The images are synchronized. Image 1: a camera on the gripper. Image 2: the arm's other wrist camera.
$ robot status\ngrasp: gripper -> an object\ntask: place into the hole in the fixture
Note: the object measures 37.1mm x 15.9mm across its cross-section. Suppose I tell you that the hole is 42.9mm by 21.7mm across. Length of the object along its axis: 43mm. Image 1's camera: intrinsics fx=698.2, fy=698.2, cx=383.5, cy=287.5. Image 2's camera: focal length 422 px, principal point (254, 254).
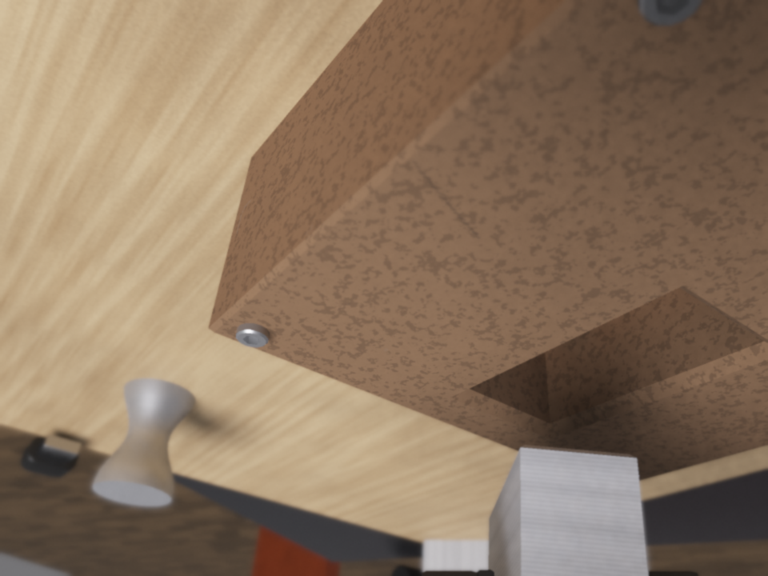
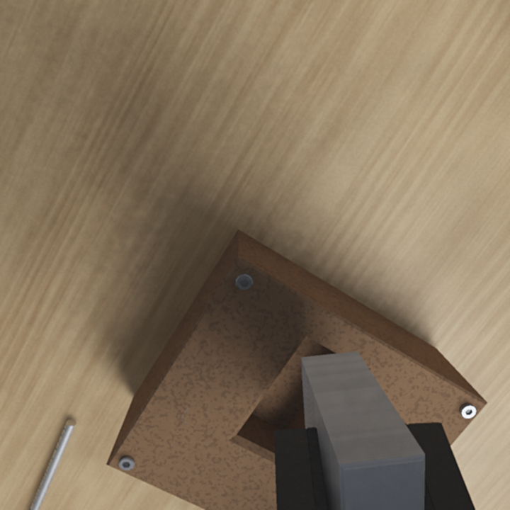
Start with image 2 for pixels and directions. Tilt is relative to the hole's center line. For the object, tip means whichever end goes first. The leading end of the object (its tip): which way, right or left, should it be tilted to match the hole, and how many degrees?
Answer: Right, 1.9°
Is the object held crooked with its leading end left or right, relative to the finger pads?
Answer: Left
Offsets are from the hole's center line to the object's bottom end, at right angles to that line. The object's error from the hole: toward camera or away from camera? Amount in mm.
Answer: Toward camera, 6.7 mm.
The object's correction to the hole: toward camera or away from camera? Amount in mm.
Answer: Away from camera, 6.7 mm.
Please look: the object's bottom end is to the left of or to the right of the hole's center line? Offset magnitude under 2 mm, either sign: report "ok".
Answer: Right
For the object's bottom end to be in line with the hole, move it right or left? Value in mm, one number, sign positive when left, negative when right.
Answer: 9.3
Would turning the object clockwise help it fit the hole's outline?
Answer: Yes.
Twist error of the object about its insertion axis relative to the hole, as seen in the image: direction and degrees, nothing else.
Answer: counterclockwise 36.7°
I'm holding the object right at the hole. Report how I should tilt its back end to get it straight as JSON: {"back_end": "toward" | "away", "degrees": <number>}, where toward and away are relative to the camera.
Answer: {"back_end": "away", "degrees": 1.6}
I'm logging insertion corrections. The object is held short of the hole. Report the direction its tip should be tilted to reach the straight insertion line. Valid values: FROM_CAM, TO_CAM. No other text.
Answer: TO_CAM
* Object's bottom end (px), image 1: (552, 488)
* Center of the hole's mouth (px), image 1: (603, 377)
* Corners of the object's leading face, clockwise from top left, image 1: (524, 444), (629, 454), (573, 521), (493, 513)
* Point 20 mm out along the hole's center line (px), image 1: (618, 498)
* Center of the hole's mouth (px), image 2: (298, 405)
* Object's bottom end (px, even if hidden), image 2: (331, 411)
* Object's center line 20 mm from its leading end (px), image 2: (350, 460)
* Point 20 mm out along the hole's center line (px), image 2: (307, 447)
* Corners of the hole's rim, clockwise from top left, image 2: (307, 339), (362, 370), (290, 465), (236, 438)
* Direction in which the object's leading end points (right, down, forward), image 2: [-0.06, -0.23, 0.97]
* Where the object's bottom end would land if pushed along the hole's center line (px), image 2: (320, 380)
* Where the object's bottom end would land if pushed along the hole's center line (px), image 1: (546, 396)
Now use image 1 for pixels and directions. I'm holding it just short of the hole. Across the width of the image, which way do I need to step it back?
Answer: To the right.
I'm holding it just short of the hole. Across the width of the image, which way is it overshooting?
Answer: To the left.
